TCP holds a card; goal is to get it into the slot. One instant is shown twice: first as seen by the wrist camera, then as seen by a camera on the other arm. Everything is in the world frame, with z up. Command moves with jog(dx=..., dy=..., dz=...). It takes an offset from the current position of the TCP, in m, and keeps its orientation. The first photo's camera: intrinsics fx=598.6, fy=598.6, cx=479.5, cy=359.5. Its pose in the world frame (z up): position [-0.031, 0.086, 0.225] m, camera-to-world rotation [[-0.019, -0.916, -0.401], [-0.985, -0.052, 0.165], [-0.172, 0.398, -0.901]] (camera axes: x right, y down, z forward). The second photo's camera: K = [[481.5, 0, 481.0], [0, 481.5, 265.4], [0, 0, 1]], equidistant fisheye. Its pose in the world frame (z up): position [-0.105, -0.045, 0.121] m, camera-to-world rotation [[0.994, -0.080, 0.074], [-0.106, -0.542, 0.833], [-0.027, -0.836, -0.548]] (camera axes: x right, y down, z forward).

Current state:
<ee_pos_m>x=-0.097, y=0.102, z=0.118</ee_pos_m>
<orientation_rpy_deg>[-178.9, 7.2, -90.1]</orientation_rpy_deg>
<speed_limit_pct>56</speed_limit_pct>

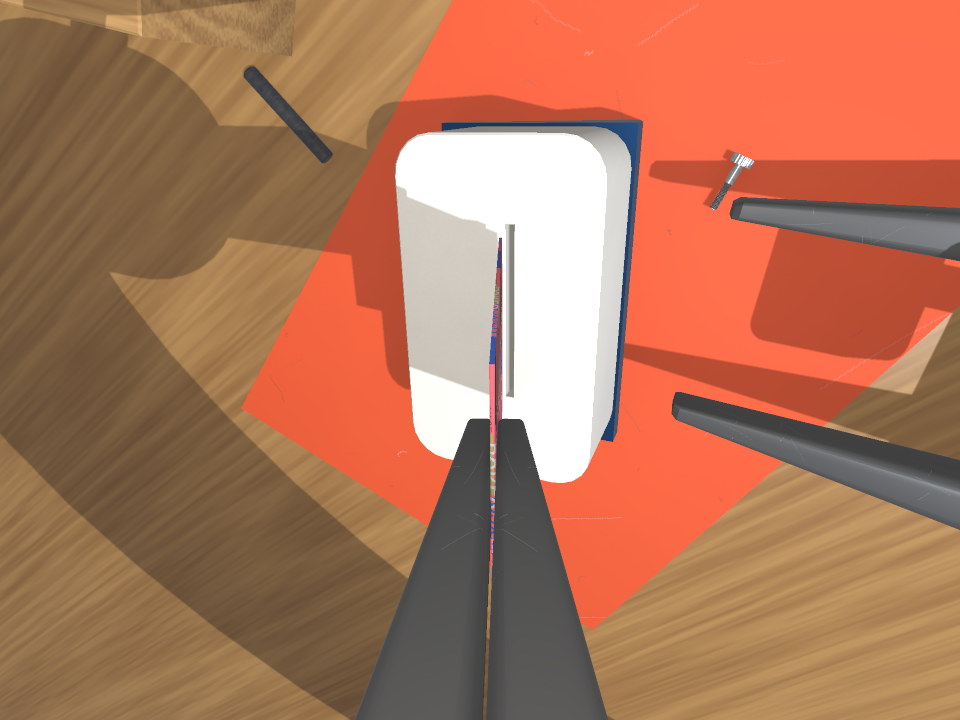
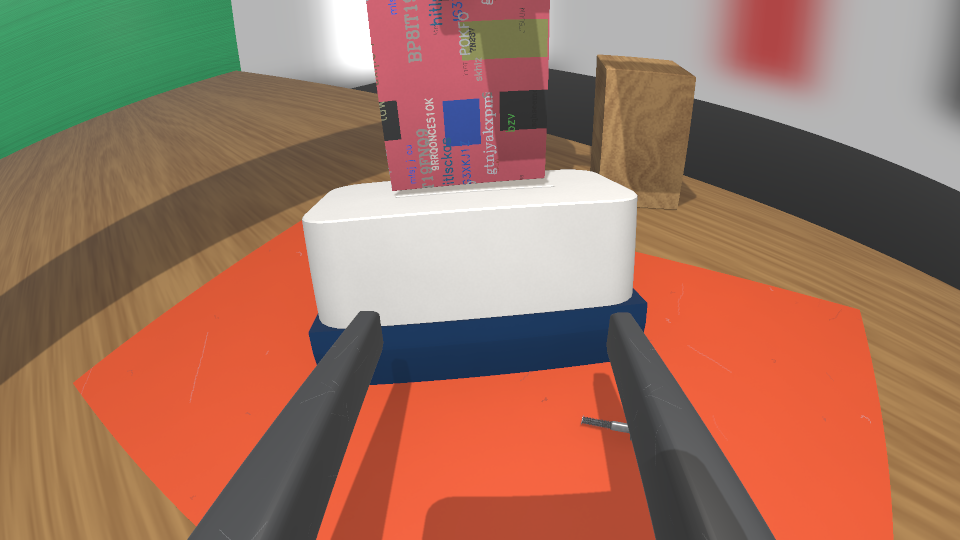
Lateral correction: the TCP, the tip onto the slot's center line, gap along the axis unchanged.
jog(dx=0.002, dy=-0.002, dz=0.000)
